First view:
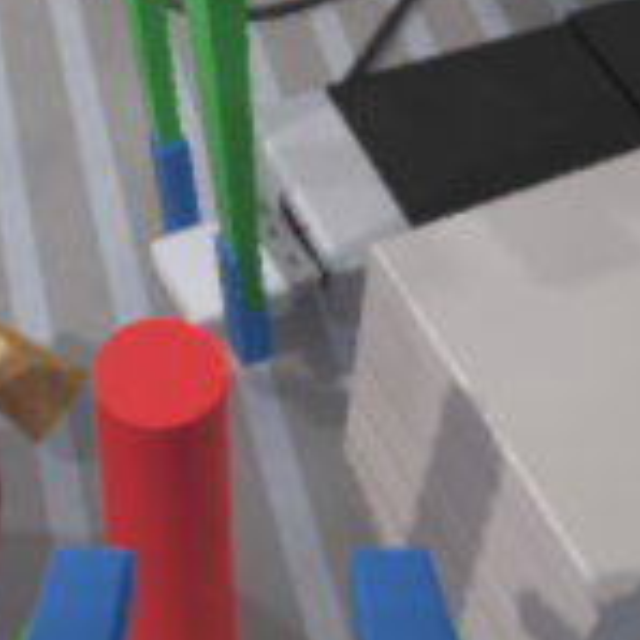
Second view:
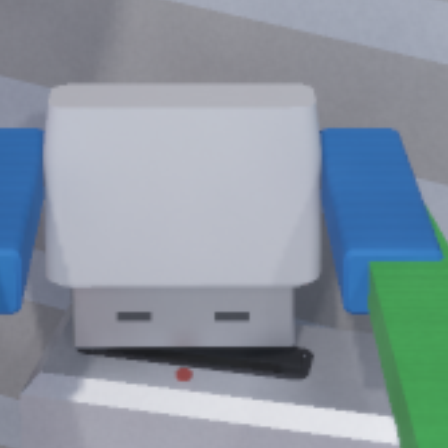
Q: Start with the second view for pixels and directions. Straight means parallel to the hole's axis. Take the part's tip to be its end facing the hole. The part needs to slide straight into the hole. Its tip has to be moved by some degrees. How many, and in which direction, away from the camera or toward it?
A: 2 degrees, away from the camera.

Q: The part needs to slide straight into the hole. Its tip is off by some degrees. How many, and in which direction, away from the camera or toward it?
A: 2 degrees, toward the camera.

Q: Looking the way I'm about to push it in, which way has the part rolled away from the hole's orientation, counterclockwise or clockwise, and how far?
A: Counterclockwise, 13°.

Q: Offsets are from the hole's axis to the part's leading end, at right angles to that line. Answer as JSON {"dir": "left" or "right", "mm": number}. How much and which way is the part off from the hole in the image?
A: {"dir": "left", "mm": 1}

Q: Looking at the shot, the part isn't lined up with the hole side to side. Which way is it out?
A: Left
